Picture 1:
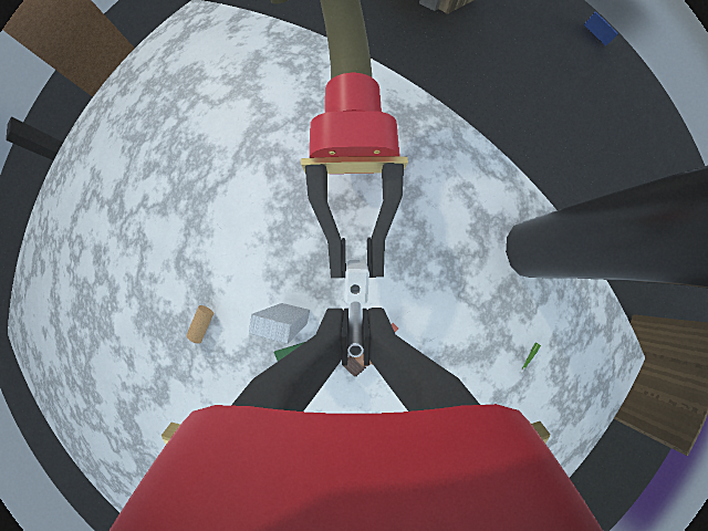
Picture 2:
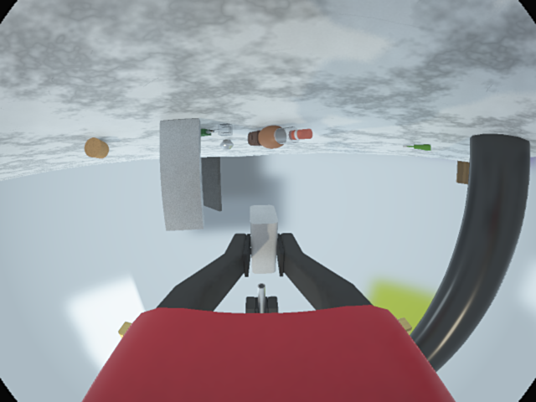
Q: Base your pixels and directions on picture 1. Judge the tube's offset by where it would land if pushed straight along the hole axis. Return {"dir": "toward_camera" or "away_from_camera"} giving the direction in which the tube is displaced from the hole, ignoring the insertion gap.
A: {"dir": "away_from_camera"}
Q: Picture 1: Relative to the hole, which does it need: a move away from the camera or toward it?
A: toward
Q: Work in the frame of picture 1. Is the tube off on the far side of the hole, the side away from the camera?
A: Yes
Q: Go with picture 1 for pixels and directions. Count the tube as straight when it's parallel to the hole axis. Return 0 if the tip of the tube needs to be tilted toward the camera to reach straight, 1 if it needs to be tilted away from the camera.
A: 1
